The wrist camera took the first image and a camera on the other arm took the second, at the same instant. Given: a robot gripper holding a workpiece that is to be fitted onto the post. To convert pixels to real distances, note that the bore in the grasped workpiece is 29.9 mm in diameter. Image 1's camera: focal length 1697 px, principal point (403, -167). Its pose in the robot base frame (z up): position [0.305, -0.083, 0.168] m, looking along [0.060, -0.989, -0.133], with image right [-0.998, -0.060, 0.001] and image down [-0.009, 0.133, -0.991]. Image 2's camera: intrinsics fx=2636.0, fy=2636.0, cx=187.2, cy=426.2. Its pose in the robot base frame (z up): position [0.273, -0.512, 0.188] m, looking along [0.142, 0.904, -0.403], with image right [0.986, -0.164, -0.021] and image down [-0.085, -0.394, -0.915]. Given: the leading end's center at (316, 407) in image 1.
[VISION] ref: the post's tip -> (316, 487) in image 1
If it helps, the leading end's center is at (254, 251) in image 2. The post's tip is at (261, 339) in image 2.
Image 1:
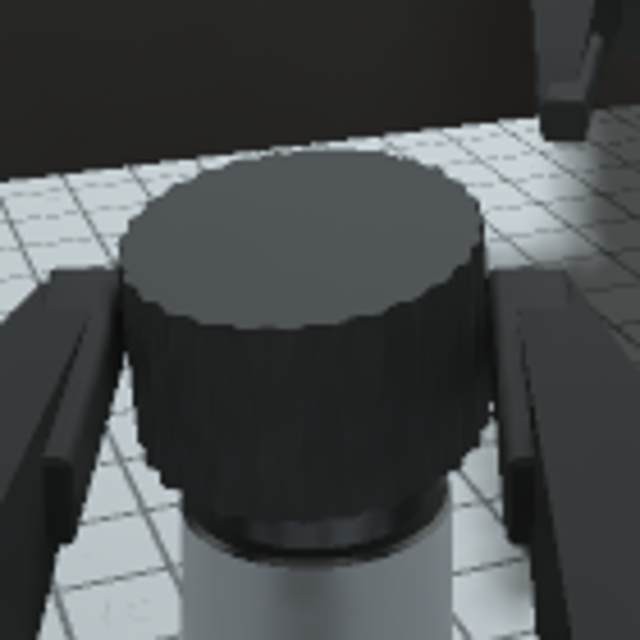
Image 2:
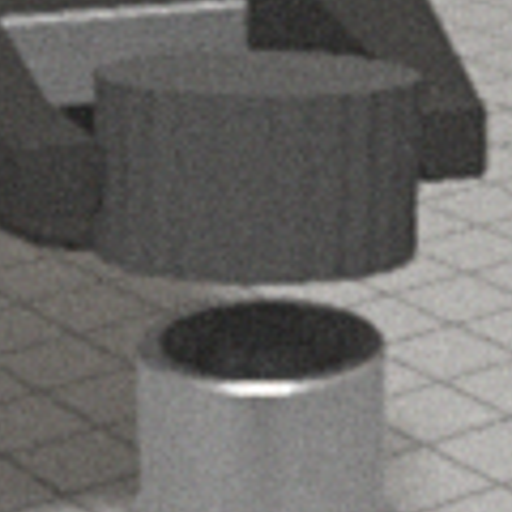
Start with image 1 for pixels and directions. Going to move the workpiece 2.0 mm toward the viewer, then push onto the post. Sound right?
Not yet. That move goes the wrong way. Swing the workpiece's rear end 4.1° to the right and 7.5° away from the viewer, pivoting on its leading end. Move the workpiece 2.0 mm away from the viewer. Then push it straight on.

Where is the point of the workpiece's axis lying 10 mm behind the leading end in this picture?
(308, 319)

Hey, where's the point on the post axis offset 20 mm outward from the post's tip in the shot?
(315, 300)

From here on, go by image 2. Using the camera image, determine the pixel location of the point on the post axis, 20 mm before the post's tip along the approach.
(259, 167)

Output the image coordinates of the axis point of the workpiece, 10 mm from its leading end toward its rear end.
(256, 161)

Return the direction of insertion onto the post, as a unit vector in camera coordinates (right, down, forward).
[0.02, 0.92, 0.40]

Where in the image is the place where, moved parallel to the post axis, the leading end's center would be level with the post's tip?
(255, 332)

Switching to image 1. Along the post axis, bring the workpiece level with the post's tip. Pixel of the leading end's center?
(317, 497)
